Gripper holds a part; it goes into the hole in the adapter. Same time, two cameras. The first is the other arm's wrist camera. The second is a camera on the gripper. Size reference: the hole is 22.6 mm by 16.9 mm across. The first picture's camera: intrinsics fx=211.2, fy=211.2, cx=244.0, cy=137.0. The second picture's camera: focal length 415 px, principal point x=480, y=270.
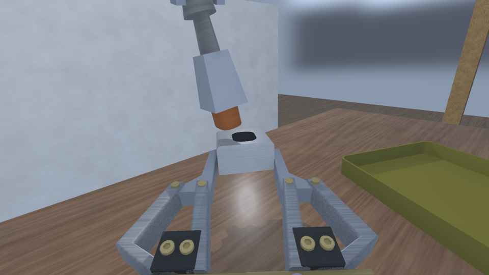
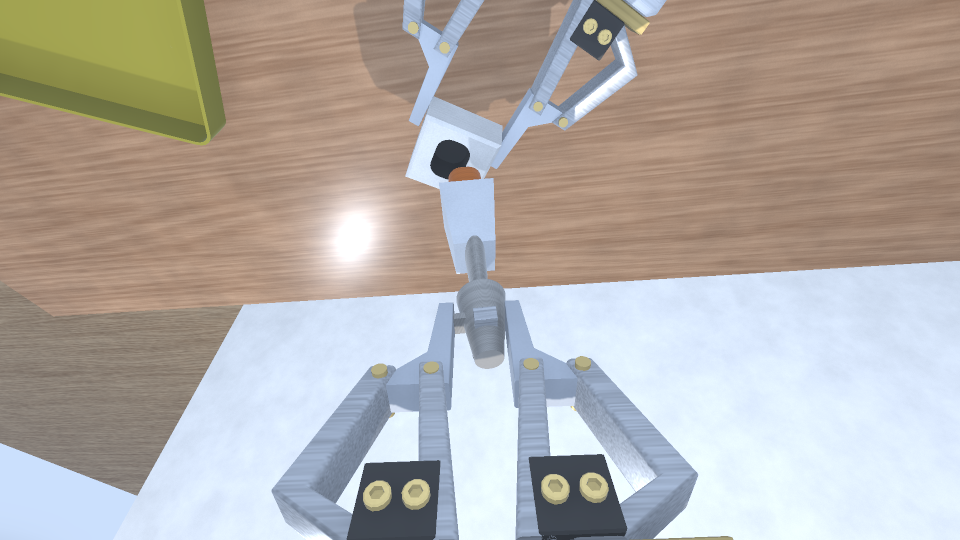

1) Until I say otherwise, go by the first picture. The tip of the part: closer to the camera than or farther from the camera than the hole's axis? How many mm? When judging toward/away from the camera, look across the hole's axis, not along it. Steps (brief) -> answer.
The first picture: tip at x=228, y=125, hole at x=243, y=136
The second picture: tip at x=464, y=184, hole at x=449, y=160
Let g be the gap along the axis, d the offset away from the first picture's camera, and s the offset to the right in the first picture
s ≈ -10.7 mm
In the first picture it looks 8.7 mm out along the axis: 0.95 g + 0.31 d + 0.01 s = 8.7
In the second picture it looks 9.4 mm out along the axis: 0.57 g + 0.8 d - 0.21 s = 9.4
Solving: g = 8.3 mm, d = 3.0 mm
=> 3.0 mm farther

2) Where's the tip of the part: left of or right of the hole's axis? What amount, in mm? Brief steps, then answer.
Tip at x=228, y=125, hole at x=243, y=136
Gap along the axis ≈ 8.2 mm
Pushed straight in, it lands at x=229, y=135
Its miss has a component of 14.5 px left
Scale that way ≈ 1.36 px/mm
Offset = 14.5 / 1.36 = 10.7 mm
=> 10.7 mm left

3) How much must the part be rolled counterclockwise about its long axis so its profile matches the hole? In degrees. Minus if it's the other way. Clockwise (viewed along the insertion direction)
-24

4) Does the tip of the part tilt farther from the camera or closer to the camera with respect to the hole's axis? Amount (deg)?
4° farther

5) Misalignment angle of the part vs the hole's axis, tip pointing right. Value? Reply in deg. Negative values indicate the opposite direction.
+9

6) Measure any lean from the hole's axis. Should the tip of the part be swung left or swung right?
It should be swung left.
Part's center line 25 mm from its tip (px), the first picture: x=219, y=91
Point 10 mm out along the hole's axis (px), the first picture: x=243, y=123
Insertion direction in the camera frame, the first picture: [0.05, 0.95, 0.32]
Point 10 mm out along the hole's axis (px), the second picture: x=447, y=172
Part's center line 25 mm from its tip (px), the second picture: x=469, y=217
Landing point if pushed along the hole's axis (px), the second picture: x=466, y=174
